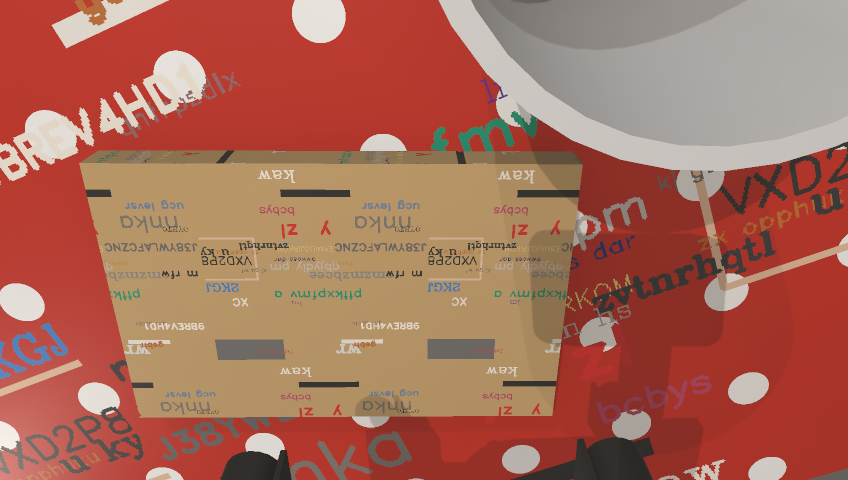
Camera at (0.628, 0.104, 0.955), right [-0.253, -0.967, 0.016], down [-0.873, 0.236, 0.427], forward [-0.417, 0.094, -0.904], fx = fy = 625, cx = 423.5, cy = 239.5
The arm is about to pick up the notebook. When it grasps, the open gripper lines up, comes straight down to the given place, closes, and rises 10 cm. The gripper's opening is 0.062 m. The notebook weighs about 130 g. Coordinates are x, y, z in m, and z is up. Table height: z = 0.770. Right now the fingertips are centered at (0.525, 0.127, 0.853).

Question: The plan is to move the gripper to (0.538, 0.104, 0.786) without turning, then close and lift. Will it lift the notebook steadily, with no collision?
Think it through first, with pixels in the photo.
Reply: Open fingertips: (387, 265) and (591, 257)
Their height above the table: 0.016 m
Way in: clear.
Between the pads: nothing. They close 0.004 m short of it.
Answer: No.

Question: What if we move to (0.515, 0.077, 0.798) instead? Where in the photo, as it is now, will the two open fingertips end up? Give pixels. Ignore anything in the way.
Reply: (494, 327) and (701, 320)

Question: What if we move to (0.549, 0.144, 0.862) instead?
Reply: (158, 443) and (478, 431)
